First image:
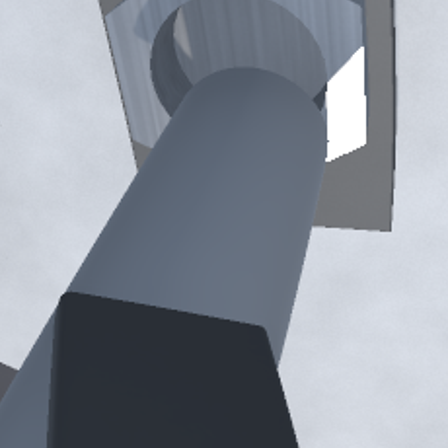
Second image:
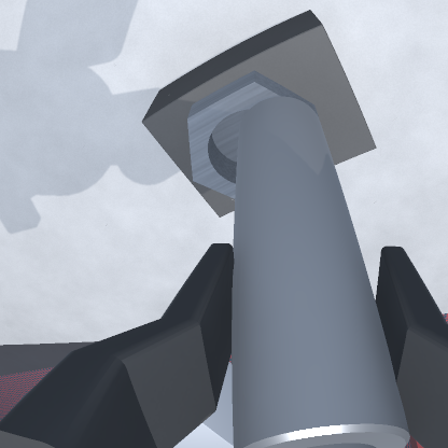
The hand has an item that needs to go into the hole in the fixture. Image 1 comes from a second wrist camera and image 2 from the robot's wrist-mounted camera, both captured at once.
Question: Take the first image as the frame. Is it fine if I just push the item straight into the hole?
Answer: No. Shift the item 7.6 mm to the left and 10.6 mm toward the viewer. Then guide it straight in.
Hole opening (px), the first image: (236, 76)
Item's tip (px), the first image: (251, 138)
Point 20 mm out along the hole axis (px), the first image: (213, 121)
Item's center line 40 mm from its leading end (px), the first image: (202, 258)
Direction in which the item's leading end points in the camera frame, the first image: [0.34, -0.70, 0.63]
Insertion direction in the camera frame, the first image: [0.34, -0.70, 0.63]
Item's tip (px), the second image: (280, 134)
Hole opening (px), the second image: (252, 149)
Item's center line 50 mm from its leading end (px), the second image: (291, 216)
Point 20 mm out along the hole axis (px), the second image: (252, 177)
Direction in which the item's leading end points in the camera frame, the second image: [-0.11, -0.76, 0.65]
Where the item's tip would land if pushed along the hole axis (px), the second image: (280, 132)
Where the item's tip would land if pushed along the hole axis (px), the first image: (252, 134)
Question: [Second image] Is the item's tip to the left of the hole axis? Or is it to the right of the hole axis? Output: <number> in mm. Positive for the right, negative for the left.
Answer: 10.9
